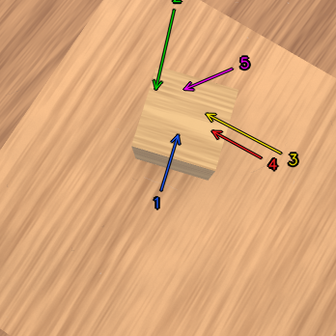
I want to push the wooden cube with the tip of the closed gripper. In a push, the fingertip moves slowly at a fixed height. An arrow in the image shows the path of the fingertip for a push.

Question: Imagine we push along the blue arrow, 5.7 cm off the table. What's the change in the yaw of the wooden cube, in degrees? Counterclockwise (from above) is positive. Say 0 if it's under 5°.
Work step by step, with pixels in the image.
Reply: The push goes from (161, 190) to (177, 135).
In the image, it goes mostly up.
The center of mass is at (183, 126). Projected to the push's height, it's at (185, 119).
The push's line passes through the center of mass.
Pushing up, through the center of mass, slides it with almost no turn.
Answer: 0
